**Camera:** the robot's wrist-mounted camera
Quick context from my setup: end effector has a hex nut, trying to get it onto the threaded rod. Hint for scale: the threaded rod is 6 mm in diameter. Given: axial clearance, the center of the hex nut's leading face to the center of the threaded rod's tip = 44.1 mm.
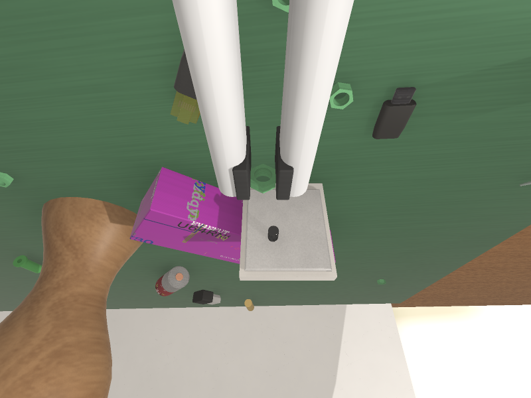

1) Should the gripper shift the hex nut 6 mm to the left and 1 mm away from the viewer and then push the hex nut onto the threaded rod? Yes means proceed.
No. That move goes the wrong way. Move the hex nut 6 mm to the right and 1 mm away from the viewer. Then slide it straight on.
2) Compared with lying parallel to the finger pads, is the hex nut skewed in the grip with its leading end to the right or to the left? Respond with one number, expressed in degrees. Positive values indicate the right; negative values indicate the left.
-1
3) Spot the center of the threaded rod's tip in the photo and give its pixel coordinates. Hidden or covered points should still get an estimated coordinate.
(273, 230)
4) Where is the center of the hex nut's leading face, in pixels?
(263, 182)
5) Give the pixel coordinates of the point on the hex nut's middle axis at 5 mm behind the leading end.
(263, 174)
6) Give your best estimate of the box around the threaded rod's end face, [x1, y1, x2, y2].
[268, 225, 278, 235]
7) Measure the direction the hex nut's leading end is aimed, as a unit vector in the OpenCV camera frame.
[-0.01, 0.56, 0.83]
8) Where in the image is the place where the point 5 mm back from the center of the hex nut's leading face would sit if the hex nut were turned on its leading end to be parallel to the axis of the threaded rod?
(263, 174)
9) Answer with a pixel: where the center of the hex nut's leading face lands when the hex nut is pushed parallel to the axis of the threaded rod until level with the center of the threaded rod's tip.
(262, 231)
